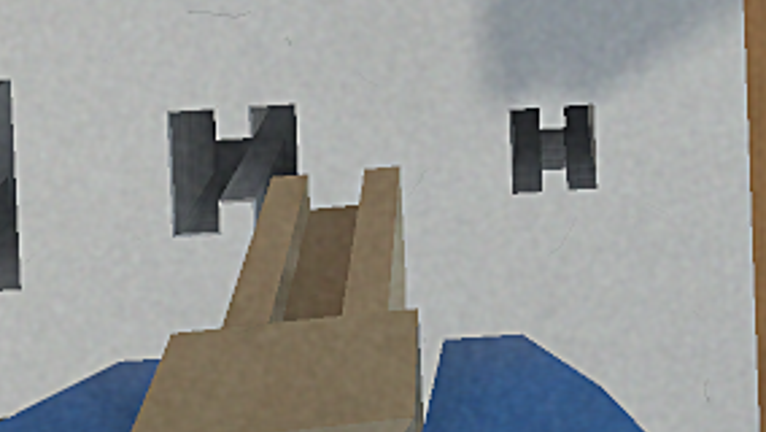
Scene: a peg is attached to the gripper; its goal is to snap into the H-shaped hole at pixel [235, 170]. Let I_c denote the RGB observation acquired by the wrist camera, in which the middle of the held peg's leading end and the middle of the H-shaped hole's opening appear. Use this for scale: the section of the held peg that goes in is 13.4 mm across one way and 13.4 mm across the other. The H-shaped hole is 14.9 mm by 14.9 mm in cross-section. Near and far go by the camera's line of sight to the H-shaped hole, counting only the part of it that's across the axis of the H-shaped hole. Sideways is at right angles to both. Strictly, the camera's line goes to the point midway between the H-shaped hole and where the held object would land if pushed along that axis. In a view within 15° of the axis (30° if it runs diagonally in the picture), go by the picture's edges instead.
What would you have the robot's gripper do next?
Tilt the peg's rear end 3 degrees left, pivoting on its tip. Move the peg 0.0137 m left and 0.0065 m away from the camera. Then push it straight in.
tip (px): (339, 232)
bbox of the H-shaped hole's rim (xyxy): [169, 106, 300, 234]
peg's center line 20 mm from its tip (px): (326, 308)
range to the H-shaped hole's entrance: 20.1 cm
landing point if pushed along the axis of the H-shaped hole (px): (362, 163)
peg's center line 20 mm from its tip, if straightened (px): (314, 309)
